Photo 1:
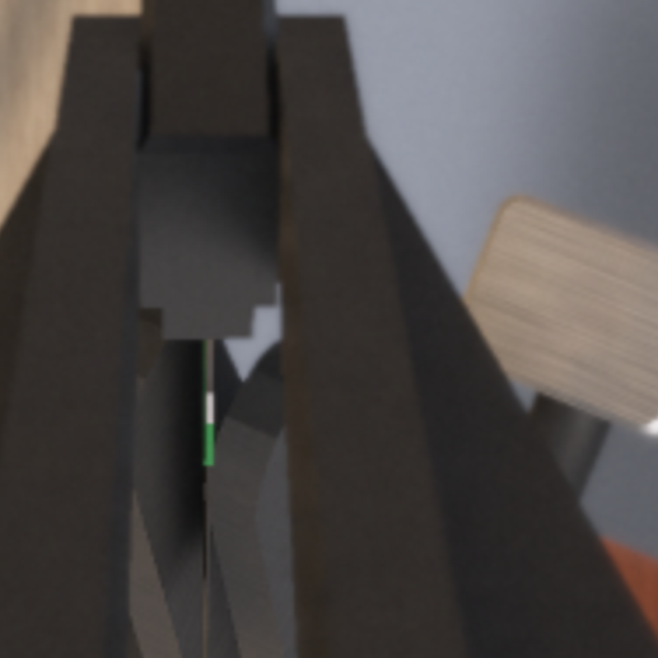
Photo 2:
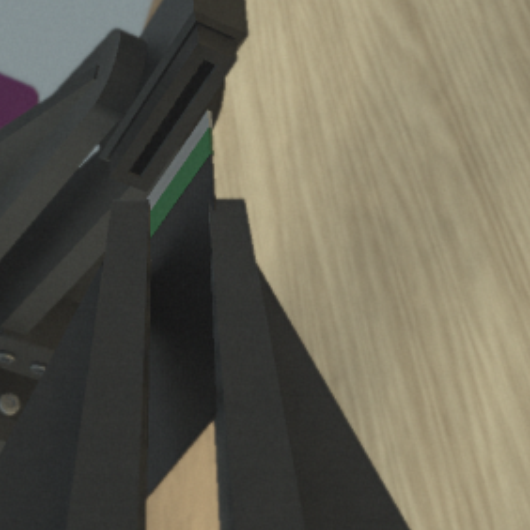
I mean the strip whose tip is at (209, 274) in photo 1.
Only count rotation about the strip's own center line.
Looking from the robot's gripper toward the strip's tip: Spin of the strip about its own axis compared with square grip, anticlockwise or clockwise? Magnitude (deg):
clockwise, 29 deg
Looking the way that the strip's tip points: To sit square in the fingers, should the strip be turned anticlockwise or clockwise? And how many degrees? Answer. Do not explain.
anticlockwise, 29 deg
